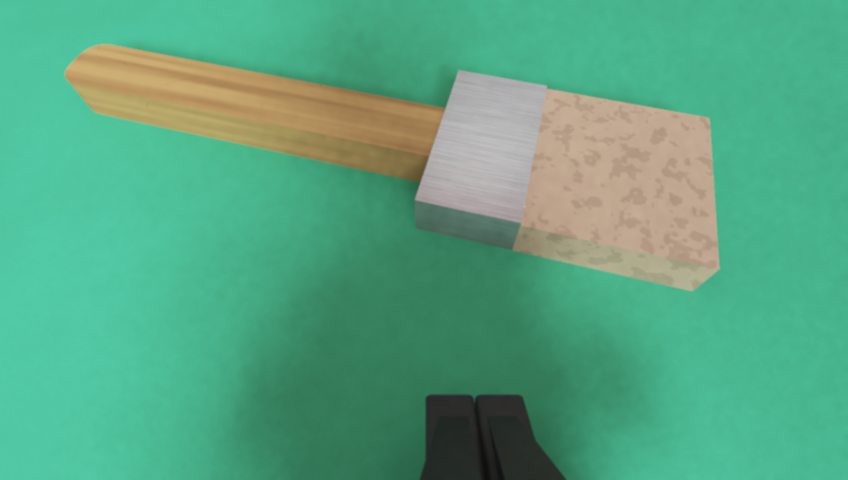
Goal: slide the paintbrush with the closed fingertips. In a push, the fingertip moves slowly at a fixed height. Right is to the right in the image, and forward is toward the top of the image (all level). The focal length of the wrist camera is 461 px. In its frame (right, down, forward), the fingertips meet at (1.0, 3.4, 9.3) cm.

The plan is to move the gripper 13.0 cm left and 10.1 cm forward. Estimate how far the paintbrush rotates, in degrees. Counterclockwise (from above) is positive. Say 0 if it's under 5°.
0
